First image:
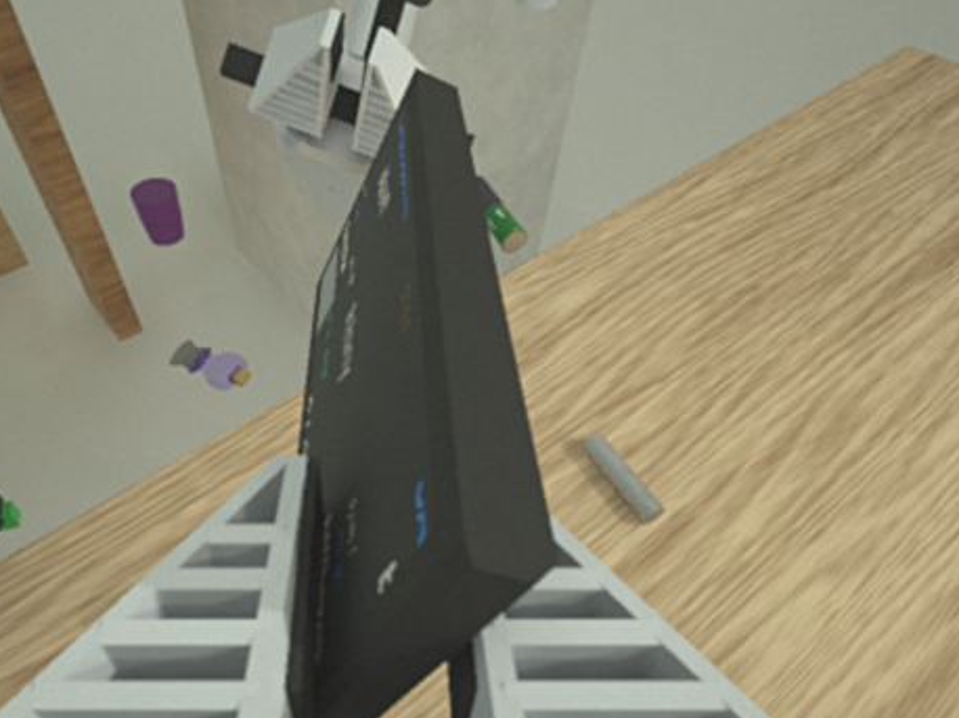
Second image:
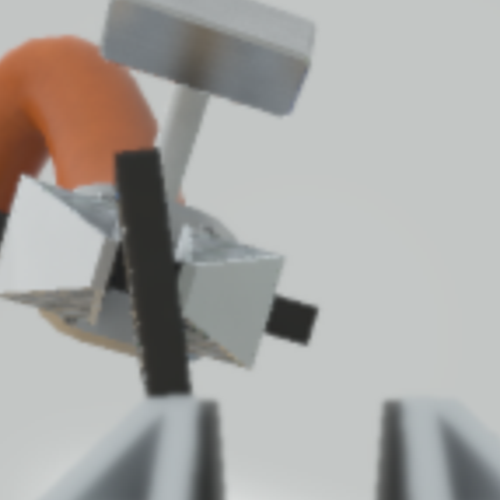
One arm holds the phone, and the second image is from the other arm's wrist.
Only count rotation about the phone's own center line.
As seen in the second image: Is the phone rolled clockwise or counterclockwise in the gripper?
counterclockwise
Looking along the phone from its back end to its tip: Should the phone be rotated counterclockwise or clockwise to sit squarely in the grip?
counterclockwise
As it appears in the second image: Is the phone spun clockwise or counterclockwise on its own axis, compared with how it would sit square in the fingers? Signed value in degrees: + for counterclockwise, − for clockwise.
24
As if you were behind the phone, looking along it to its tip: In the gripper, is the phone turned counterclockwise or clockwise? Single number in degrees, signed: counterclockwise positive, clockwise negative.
-24
